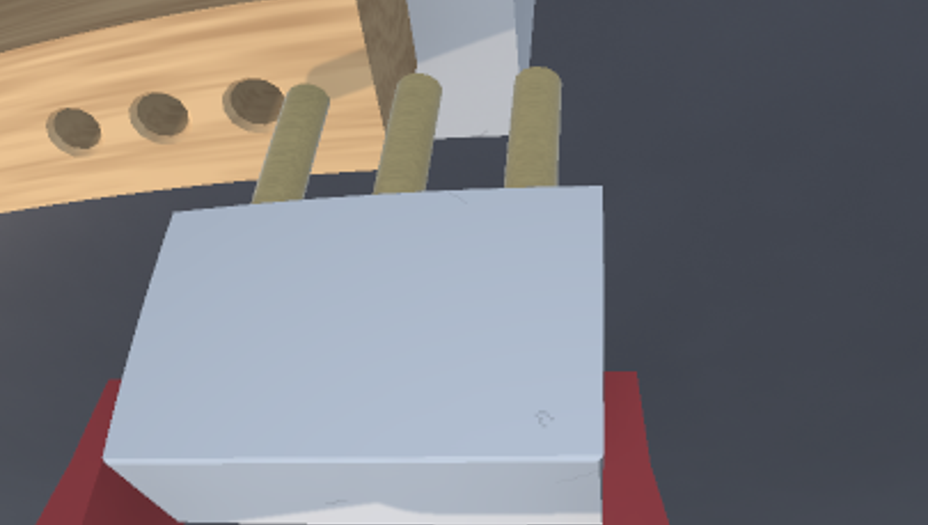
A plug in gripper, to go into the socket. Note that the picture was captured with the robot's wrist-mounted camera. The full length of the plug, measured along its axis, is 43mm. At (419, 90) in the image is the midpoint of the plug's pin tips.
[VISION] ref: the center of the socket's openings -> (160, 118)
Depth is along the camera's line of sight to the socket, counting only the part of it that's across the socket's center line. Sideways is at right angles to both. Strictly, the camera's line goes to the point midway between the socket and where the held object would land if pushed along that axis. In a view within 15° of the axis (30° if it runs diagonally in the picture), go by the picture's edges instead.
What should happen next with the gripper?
Swing the plug's tail end 4° to the near side, pivoting on its tip. Shift the plug 25.3 mm left and 17.6 mm to the far side. Then push it straight in.
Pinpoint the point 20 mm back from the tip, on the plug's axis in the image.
(390, 243)
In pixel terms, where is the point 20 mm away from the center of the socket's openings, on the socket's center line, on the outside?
(100, 251)
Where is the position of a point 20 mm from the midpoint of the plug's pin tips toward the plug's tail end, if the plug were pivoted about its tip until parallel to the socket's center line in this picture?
(389, 231)
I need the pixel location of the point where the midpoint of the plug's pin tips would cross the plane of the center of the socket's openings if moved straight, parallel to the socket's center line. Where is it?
(422, 78)
